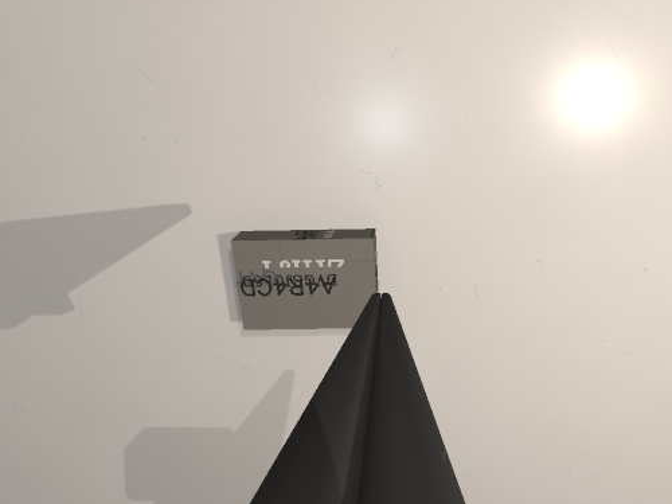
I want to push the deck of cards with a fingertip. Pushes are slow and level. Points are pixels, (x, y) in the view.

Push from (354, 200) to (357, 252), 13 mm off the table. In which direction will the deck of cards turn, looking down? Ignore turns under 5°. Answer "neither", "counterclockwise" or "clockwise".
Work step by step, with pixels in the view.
In the view, it goes mostly down.
The center of mass is at (309, 279).
The push's line passes right of the center of mass.
Pushing down, right of the center of mass, turns it clockwise.
Answer: clockwise
